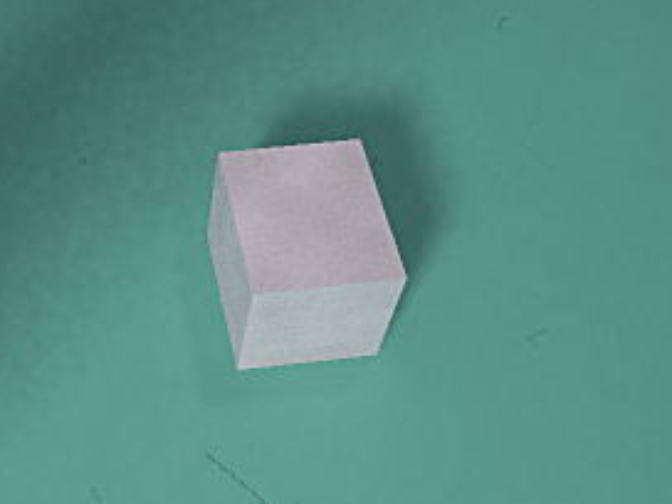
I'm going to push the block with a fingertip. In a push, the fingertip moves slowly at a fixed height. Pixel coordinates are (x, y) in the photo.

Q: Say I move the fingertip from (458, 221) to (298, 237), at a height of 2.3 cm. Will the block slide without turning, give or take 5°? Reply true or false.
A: true
